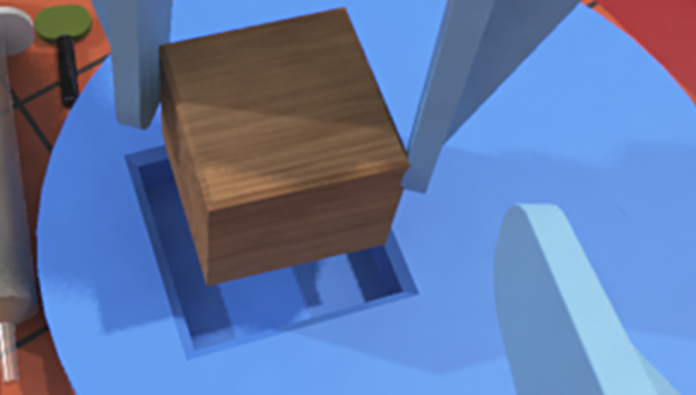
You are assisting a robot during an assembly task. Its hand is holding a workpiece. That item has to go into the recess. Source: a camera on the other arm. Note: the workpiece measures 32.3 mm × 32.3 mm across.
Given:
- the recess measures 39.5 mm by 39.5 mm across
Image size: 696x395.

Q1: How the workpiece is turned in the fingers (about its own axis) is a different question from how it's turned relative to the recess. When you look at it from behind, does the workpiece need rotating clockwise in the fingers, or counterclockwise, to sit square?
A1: clockwise
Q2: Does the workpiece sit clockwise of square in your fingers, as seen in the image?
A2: No
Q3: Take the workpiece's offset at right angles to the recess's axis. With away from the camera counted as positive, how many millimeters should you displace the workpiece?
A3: -3.0 mm
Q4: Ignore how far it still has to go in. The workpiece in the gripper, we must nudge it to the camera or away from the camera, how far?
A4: To the camera, 3.0 mm.
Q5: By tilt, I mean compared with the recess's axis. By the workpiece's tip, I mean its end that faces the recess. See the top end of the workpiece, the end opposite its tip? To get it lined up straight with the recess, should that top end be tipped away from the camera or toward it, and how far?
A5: Toward the camera, 2.4 degrees.
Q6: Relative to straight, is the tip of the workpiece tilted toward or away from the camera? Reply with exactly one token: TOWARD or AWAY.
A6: TOWARD
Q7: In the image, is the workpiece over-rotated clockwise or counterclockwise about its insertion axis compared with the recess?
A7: clockwise
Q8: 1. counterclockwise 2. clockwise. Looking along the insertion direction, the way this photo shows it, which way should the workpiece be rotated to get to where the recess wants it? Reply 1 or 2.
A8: 1
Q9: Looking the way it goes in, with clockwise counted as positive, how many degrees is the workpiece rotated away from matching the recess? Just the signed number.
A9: +1.6
